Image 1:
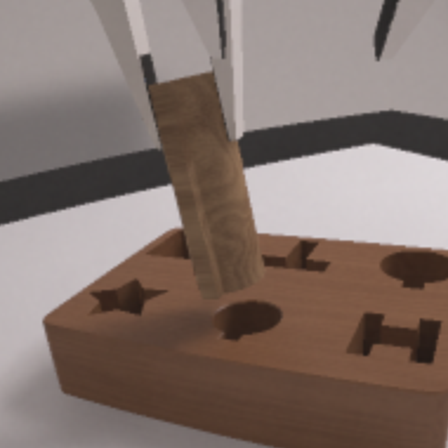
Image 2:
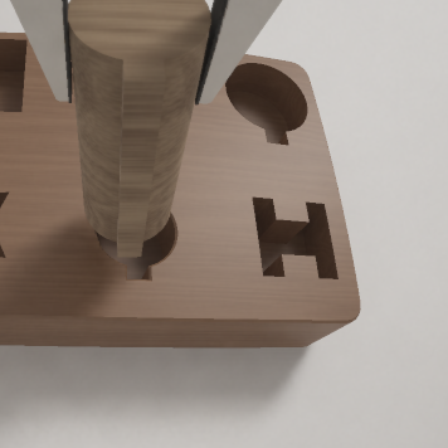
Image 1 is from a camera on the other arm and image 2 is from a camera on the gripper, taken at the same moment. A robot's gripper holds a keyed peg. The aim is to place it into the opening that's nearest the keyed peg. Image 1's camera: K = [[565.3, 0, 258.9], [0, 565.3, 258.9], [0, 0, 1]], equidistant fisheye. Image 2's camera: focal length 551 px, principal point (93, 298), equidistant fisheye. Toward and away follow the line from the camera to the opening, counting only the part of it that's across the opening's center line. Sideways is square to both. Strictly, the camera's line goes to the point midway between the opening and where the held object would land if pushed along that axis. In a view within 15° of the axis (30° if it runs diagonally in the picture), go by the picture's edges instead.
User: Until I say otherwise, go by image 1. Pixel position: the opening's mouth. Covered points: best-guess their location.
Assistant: (246, 316)

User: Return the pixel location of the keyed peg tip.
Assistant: (231, 278)

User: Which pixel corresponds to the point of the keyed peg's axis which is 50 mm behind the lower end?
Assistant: (206, 171)

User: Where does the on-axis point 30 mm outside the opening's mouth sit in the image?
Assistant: (242, 255)

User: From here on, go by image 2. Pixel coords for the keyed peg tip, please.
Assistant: (127, 203)

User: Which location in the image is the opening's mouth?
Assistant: (136, 228)

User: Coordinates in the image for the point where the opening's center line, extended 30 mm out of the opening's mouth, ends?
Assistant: (153, 189)

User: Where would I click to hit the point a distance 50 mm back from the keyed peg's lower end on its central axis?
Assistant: (133, 119)

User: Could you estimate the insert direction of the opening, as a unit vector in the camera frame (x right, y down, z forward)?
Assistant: [-0.12, 0.32, 0.94]

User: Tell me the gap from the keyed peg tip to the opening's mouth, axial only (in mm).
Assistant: 17.8 mm

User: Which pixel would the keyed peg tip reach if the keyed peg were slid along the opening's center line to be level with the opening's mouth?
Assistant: (119, 225)

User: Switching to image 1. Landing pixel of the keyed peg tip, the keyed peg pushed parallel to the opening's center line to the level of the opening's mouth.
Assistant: (234, 313)

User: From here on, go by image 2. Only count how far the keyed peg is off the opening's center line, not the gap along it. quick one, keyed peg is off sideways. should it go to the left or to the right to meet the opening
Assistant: to the right

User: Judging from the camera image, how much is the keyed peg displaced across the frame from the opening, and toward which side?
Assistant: 6.4 mm toward the left

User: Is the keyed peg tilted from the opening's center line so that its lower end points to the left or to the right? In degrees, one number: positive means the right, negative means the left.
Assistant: 7

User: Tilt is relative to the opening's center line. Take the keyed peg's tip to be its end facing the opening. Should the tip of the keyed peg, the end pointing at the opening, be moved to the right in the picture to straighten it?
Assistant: No

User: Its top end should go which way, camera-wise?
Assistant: Away from the camera.

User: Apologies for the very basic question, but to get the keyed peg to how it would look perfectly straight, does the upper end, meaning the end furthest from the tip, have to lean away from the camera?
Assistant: Yes

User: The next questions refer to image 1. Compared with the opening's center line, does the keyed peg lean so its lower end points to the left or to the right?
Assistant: right

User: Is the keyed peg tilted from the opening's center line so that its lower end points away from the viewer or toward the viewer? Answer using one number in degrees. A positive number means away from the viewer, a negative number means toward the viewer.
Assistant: -3

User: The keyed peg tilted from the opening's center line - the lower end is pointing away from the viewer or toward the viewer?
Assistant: toward
